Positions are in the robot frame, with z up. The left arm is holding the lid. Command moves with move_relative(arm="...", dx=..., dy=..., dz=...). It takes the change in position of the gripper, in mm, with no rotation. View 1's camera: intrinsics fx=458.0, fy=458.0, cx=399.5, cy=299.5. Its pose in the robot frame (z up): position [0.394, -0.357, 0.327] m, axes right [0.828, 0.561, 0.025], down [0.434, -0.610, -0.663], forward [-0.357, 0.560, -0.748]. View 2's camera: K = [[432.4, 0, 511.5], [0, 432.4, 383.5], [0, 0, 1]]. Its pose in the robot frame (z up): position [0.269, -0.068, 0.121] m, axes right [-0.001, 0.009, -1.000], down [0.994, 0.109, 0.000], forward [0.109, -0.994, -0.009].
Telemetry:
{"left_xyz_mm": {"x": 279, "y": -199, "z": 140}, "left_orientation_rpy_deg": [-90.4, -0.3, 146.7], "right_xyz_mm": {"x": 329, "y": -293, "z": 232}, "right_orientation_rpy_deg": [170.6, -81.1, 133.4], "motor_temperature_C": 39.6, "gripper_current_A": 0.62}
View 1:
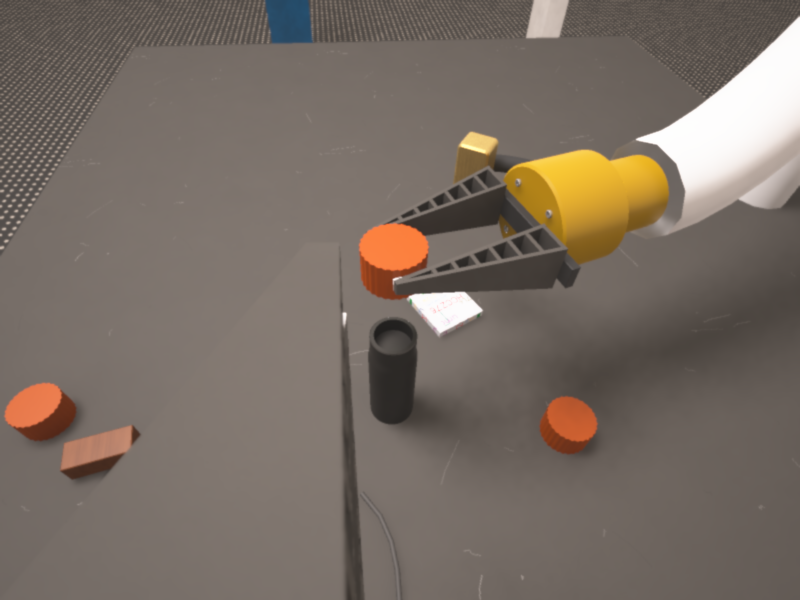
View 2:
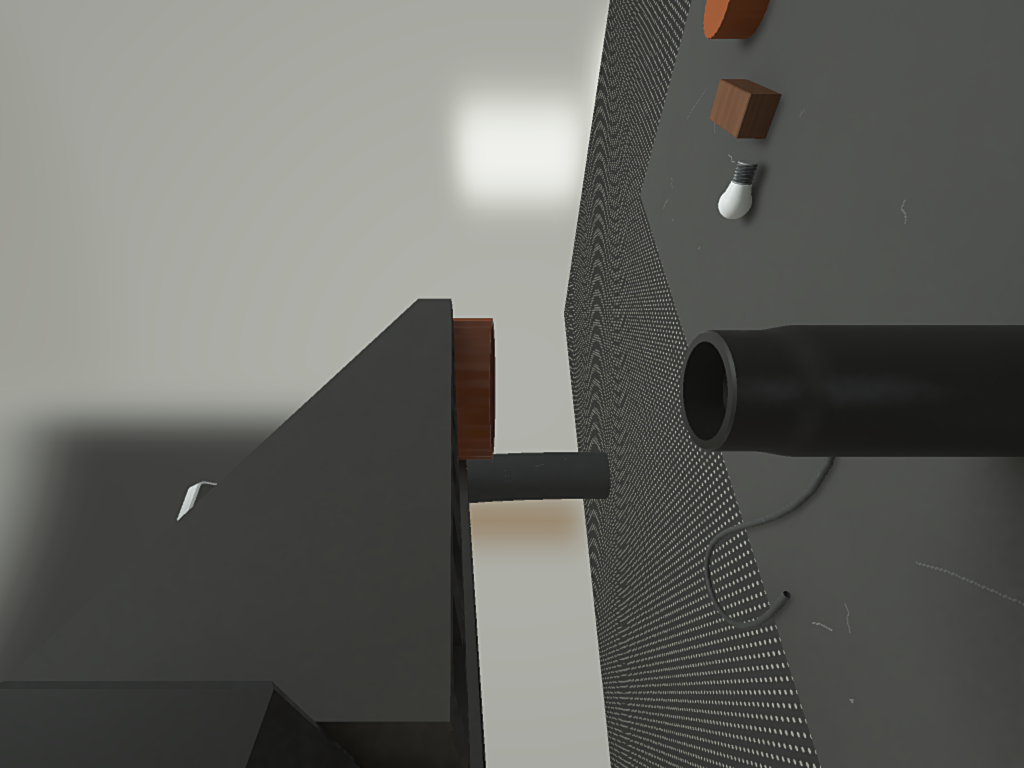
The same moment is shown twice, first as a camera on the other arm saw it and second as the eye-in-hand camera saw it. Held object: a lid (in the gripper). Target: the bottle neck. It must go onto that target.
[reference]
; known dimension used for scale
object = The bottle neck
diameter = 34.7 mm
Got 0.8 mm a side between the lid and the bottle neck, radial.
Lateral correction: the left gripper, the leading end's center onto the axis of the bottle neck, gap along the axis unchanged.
move_relative(arm="left", dx=1, dy=1, dz=0)

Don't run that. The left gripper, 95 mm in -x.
move_relative(arm="left", dx=-95, dy=0, dz=0)

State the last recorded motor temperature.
39.6 C
